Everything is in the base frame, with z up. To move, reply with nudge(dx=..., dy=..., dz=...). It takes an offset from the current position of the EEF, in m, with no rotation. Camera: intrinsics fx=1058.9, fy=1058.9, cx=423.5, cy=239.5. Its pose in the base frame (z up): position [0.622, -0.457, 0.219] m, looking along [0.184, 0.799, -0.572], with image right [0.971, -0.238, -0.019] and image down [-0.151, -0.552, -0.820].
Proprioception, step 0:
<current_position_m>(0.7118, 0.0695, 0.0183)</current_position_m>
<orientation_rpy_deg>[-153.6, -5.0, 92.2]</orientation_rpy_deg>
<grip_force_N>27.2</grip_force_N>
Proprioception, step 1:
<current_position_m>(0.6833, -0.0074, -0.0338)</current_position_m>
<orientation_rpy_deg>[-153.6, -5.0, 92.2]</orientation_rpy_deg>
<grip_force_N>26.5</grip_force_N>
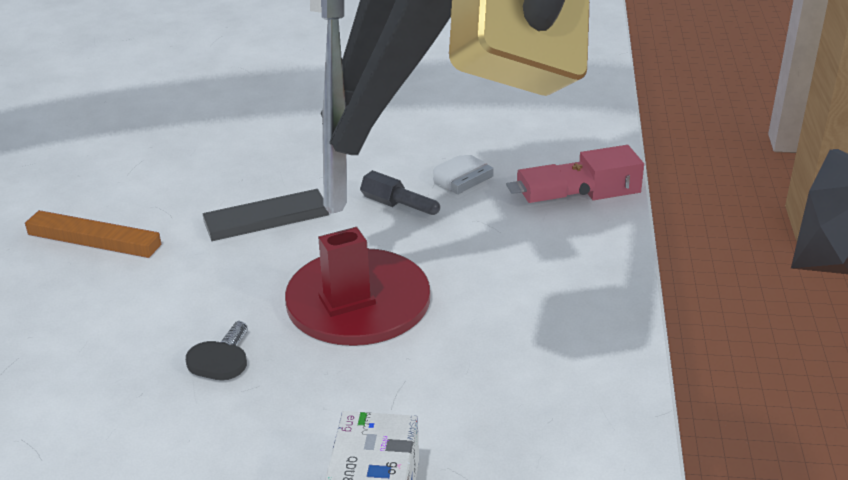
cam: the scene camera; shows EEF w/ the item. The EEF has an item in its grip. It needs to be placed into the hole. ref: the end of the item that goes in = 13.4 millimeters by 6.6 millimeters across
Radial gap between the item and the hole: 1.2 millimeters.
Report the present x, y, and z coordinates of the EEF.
(0.6833, -0.0074, -0.0338)
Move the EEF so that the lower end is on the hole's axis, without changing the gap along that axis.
nudge(dx=0.0021, dy=-0.0027, dz=0.0000)
